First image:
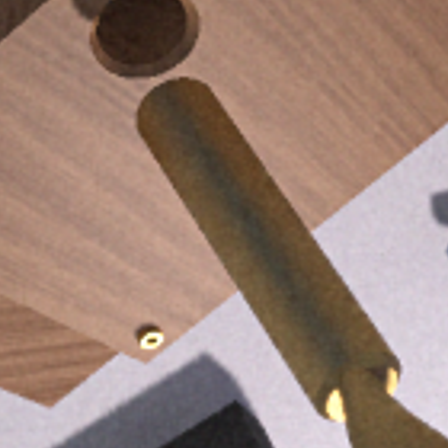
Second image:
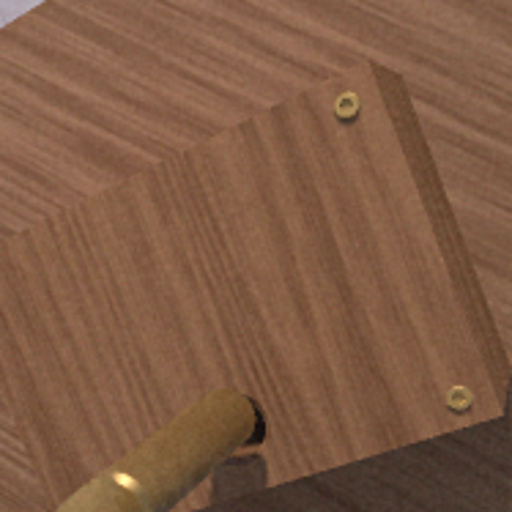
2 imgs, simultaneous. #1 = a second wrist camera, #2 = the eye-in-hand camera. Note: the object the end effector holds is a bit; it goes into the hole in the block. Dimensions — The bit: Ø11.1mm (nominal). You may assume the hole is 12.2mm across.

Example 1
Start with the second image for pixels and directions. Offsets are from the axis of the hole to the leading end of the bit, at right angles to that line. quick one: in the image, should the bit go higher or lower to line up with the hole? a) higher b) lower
b
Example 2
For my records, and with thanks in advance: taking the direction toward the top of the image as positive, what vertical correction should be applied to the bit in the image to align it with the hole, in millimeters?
-4.8 mm
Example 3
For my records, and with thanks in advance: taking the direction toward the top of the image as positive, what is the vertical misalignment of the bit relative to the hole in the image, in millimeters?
+4.8 mm
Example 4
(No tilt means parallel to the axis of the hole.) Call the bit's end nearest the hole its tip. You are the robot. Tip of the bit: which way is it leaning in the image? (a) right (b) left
a
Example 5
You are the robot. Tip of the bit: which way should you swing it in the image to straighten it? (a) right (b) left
b
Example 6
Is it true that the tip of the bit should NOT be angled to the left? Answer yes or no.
no
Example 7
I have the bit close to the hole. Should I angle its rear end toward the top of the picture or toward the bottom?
Top
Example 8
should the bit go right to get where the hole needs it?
no
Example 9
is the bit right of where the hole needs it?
yes
